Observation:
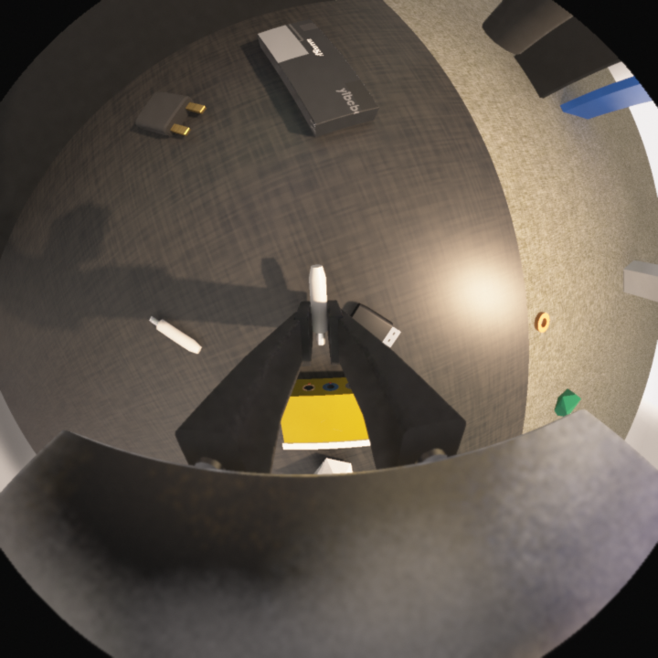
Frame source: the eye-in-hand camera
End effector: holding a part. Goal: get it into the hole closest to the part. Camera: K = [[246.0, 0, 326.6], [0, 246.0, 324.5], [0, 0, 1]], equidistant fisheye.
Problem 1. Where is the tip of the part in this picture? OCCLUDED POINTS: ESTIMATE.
(321, 343)
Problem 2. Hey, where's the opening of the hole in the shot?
(330, 386)
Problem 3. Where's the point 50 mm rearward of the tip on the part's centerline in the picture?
(316, 270)
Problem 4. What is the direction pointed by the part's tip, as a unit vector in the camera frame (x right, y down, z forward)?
[0.04, 0.87, 0.50]
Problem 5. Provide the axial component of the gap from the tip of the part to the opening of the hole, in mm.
32 mm
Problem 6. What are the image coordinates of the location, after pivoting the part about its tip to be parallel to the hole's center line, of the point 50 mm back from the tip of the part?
(317, 267)
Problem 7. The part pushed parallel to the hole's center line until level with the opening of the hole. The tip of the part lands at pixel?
(323, 386)
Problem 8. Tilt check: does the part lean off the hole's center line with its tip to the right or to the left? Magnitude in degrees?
Right, 1 deg
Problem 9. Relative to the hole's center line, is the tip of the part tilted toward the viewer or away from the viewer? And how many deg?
Away, 14 deg
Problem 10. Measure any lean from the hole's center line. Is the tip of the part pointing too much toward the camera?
No
